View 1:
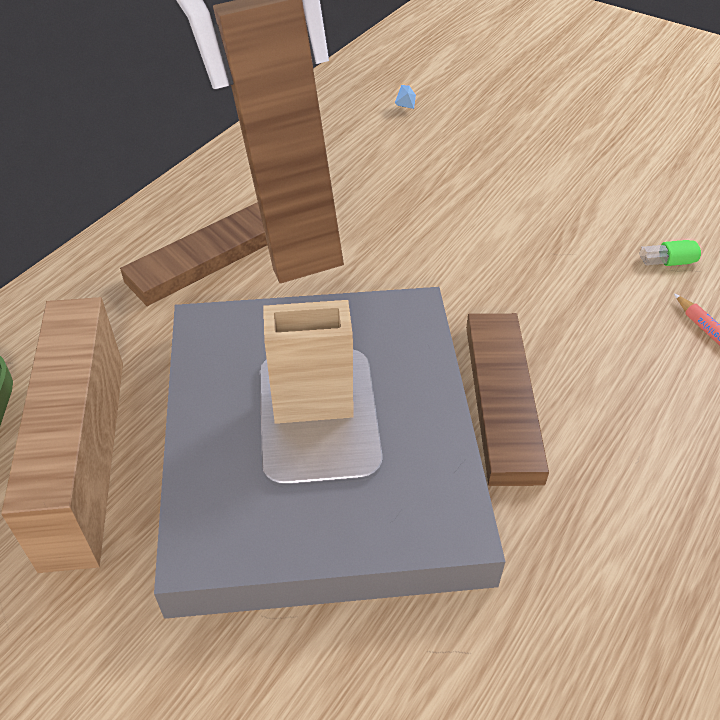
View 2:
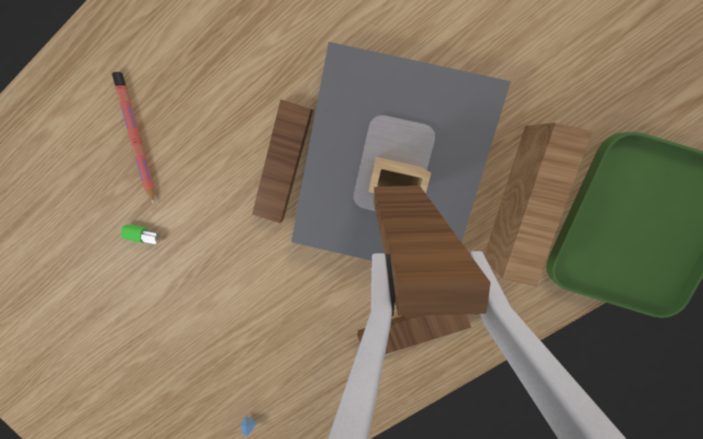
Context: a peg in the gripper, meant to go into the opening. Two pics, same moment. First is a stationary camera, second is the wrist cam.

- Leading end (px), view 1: (308, 266)
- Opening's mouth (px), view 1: (307, 320)
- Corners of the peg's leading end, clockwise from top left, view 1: (272, 268), (335, 250), (344, 265), (279, 283)
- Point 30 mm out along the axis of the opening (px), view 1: (304, 272)
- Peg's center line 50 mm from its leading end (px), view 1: (289, 167)
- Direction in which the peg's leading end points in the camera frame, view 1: [0.12, 0.74, 0.66]
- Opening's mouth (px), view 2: (399, 182)
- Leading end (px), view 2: (397, 195)
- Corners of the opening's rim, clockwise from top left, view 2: (381, 168), (422, 178), (417, 196), (376, 186)
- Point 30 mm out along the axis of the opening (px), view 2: (402, 188)
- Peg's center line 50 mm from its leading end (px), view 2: (409, 224)
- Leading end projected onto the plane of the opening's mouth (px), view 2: (394, 189)
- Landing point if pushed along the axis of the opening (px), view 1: (311, 310)
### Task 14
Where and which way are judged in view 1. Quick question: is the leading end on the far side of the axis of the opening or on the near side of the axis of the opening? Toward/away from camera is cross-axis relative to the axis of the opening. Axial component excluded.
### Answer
Far side
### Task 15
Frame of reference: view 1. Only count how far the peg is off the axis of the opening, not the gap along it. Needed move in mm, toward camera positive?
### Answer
6.1 mm
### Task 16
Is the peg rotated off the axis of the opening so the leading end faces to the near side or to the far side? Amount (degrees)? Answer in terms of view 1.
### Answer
Near side, 7°
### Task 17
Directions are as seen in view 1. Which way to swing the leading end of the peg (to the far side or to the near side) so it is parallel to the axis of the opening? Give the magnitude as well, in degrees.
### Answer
Far side, 7°
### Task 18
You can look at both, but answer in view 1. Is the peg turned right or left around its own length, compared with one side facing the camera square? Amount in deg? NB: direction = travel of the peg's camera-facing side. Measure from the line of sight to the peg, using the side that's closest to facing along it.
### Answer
Right, 10°
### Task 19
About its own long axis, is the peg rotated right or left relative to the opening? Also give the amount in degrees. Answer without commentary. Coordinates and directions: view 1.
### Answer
Right, 13°
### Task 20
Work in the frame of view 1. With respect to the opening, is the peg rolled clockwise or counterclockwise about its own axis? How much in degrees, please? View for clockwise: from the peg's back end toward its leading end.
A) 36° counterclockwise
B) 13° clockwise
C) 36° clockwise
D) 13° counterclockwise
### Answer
D
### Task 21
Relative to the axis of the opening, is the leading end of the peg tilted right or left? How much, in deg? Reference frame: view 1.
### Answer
Right, 6°
